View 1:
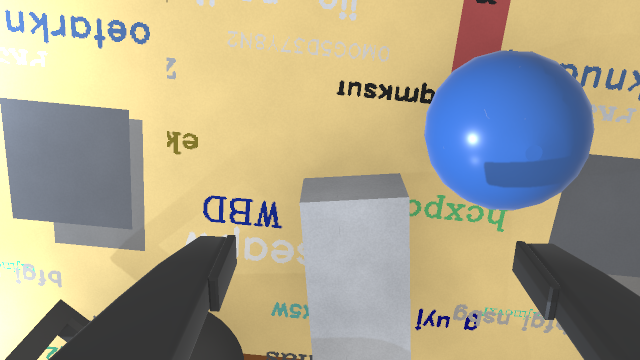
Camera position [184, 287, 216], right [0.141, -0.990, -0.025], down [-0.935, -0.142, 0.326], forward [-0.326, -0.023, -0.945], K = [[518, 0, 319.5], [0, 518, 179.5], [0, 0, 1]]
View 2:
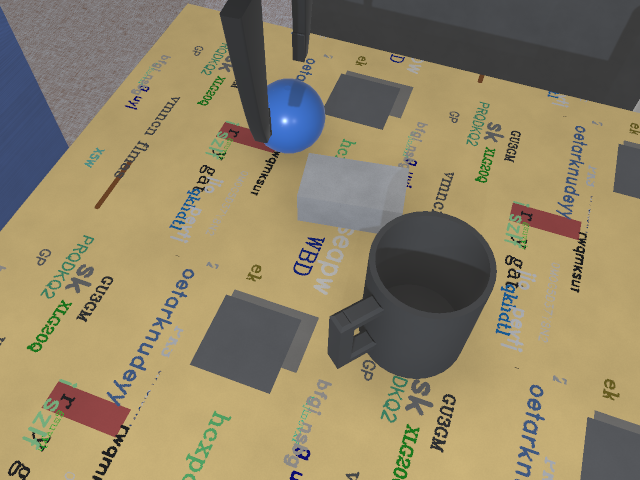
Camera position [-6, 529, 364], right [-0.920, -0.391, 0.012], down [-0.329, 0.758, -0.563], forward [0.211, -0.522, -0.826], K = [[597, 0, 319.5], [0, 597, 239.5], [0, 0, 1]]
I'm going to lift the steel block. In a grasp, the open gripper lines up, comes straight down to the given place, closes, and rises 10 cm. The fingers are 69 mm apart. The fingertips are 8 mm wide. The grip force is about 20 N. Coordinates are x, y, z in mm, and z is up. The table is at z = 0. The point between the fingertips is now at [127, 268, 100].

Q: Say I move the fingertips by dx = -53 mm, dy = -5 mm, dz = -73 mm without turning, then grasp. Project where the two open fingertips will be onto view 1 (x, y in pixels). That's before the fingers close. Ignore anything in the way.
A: [268, 283] and [434, 287]

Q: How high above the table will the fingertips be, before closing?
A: 26 mm

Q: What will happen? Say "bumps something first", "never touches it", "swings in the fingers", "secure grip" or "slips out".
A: secure grip
